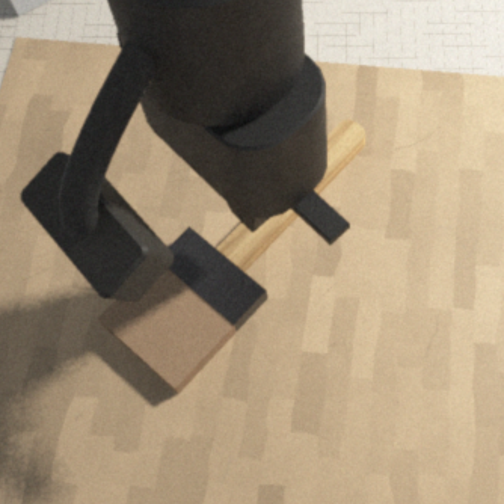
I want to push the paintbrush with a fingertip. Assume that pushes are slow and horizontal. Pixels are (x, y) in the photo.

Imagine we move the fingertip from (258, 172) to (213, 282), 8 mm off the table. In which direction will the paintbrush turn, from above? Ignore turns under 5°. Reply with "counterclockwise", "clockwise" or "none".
none
